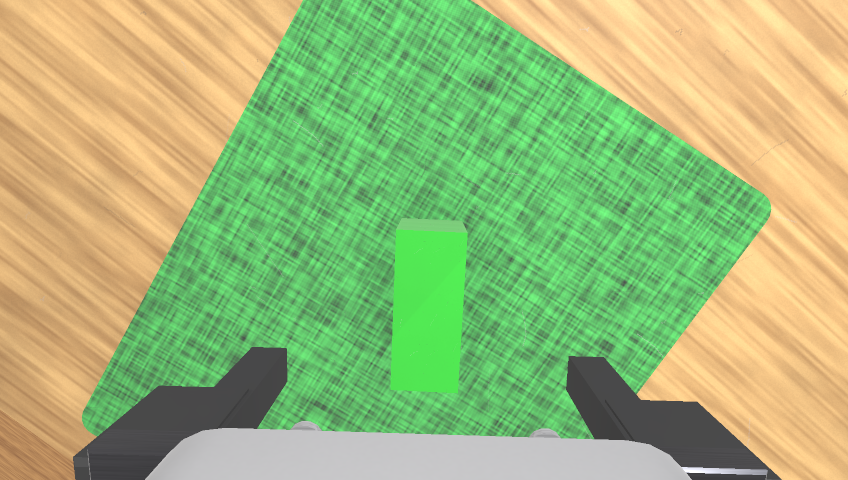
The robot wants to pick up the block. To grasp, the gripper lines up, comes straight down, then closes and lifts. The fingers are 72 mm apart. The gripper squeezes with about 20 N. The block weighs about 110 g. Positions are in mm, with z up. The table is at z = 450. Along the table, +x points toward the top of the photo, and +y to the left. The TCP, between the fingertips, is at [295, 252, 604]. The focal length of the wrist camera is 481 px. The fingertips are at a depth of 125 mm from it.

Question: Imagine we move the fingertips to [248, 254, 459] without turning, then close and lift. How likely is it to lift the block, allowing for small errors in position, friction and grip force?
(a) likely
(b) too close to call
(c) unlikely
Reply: a

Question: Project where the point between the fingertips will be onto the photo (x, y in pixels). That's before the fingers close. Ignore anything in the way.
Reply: [427, 335]

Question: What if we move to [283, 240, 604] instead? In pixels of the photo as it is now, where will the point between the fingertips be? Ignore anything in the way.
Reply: [474, 408]

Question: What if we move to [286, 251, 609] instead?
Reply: [430, 409]

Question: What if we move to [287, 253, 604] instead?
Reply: [422, 395]

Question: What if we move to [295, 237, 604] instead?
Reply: [486, 367]

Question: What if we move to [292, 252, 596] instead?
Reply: [427, 364]

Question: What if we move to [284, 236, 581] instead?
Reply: [479, 368]

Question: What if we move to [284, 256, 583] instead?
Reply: [414, 371]
